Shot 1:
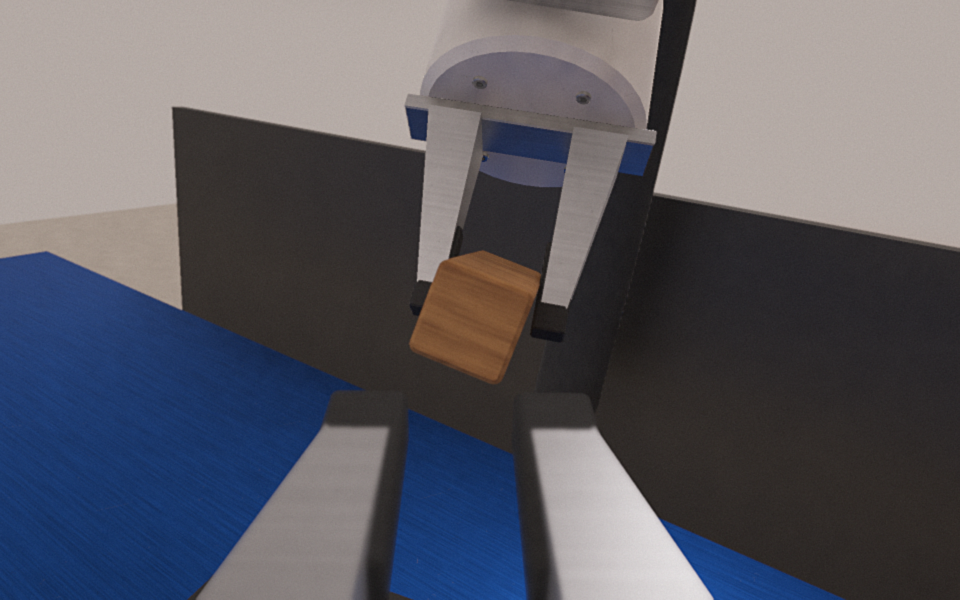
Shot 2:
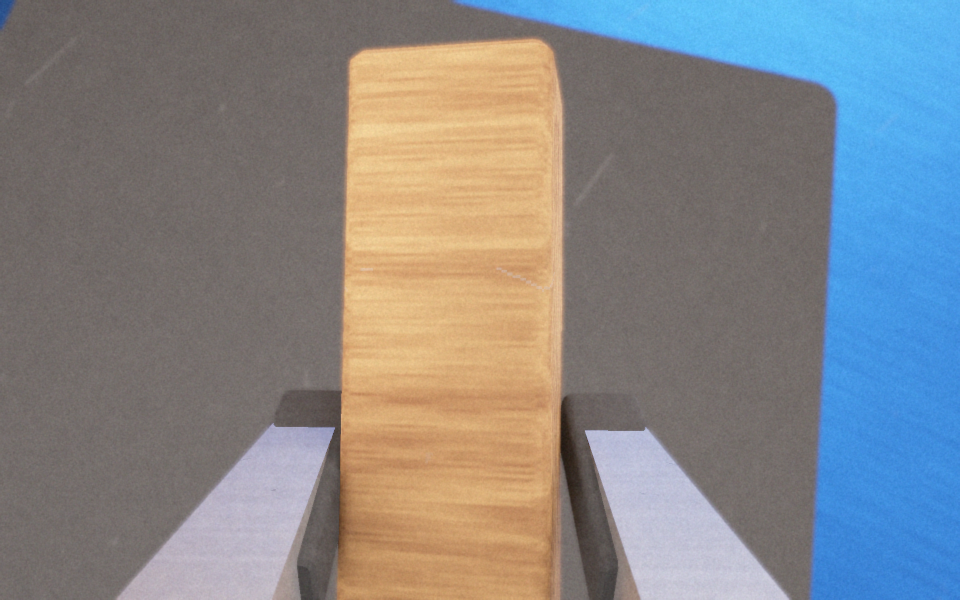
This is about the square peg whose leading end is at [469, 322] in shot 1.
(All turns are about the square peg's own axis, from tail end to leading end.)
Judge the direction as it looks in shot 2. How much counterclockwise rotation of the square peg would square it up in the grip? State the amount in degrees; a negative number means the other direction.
-12

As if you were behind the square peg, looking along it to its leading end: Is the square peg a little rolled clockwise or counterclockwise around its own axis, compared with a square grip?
counterclockwise

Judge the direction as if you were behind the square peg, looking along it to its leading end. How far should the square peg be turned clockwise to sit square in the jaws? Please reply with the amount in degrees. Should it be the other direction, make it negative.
+12

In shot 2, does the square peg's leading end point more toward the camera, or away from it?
away
